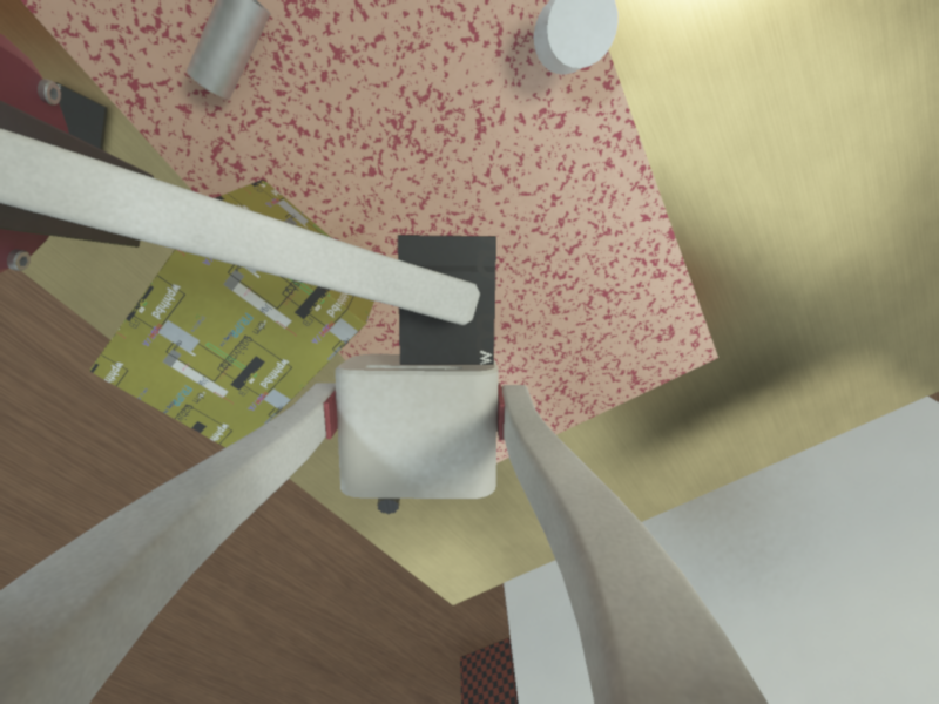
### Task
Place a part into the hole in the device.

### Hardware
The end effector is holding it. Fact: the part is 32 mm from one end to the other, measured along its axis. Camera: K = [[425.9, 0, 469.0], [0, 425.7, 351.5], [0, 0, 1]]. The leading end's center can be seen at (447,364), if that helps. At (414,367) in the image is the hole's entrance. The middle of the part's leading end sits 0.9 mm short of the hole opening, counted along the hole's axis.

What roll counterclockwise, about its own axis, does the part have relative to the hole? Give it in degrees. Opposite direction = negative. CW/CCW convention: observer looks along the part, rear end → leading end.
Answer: 3
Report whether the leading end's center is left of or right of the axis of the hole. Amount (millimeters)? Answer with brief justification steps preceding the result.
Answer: Leading end at (447,364), hole at (414,367)
Gap along the axis ≈ 0.9 mm
Pushed straight in, it lands at (447,367)
Its miss has a component of 33.0 px right
Scale that way ≈ 3.9 px/mm
Offset = 33.0 / 3.9 = 8.5 mm
Answer: 8.5 mm right
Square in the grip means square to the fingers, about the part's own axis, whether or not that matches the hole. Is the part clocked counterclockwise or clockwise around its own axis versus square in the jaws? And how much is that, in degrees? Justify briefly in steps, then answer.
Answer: Across its leading end, its midline runs from (400,364) to (493,364)
Square in the fingers, that would run from (400,365) to (491,362)
So it's rolled about 11° clockwise
Answer: 11° clockwise
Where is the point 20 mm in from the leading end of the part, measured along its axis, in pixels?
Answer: (447,285)
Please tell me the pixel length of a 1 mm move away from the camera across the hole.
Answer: 0.8
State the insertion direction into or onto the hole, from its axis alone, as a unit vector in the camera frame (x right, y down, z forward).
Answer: [-0.01, 0.98, 0.17]
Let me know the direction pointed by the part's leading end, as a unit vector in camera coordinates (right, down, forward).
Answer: [-0.01, 0.98, 0.17]
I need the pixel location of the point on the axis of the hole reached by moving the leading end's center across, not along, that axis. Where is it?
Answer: (414,363)
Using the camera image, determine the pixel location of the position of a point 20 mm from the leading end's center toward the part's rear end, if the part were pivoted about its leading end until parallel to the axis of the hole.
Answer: (447,285)
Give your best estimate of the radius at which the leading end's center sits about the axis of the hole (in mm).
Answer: 8.5
